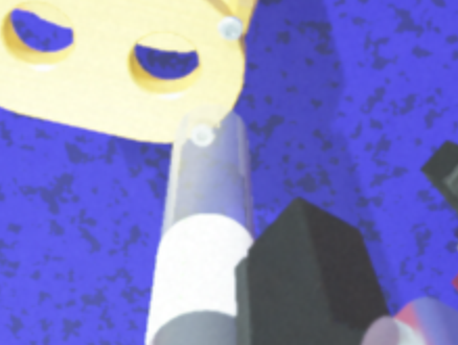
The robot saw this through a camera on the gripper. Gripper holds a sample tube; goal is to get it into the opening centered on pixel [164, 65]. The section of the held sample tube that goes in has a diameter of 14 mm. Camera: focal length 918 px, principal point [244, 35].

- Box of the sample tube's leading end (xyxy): [178, 106, 244, 167]
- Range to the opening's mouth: 18.9 cm
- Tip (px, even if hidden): [211, 136]
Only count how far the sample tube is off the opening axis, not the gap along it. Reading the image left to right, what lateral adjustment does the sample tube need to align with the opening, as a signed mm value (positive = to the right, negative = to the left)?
-11.7 mm
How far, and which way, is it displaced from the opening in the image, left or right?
11.7 mm right
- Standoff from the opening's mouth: 15.8 mm
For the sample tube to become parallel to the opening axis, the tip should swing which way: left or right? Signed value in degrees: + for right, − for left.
1.3
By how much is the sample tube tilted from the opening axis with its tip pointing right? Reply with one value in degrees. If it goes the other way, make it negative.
-1.3
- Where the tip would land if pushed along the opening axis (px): [216, 95]
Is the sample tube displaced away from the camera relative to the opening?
Yes
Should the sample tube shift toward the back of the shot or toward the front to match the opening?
Toward the front
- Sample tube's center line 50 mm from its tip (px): [207, 267]
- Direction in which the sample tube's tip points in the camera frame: [-0.02, -0.26, 0.97]
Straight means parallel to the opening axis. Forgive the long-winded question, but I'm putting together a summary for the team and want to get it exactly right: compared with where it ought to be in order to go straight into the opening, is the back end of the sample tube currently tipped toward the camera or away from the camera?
Toward
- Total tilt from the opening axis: 11.7 degrees
